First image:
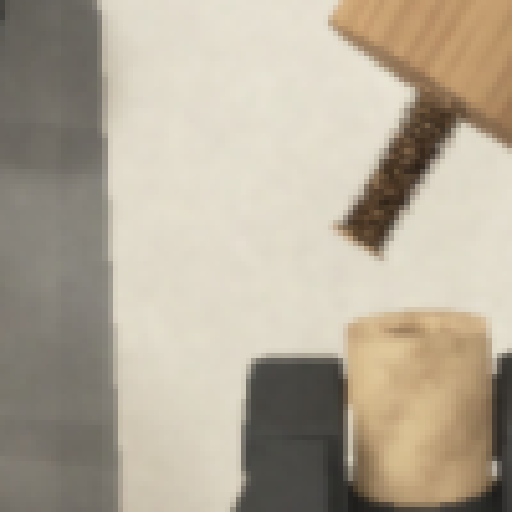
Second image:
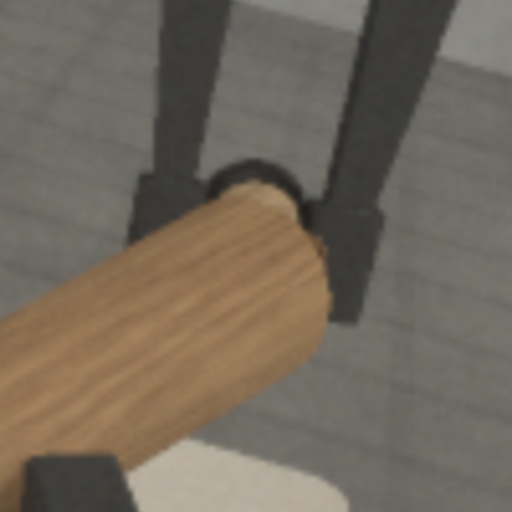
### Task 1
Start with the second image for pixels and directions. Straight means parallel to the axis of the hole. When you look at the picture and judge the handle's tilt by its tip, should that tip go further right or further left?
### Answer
The tip should go further left.
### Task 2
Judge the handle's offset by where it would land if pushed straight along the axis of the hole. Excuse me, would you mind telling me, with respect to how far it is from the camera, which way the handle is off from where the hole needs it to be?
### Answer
Too near the camera
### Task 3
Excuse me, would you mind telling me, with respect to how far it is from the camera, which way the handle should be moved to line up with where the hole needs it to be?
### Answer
Farther from the camera
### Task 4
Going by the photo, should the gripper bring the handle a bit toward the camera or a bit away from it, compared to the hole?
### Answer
A bit away from the camera, 4.1 mm.
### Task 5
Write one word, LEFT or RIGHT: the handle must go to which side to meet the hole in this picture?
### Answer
LEFT
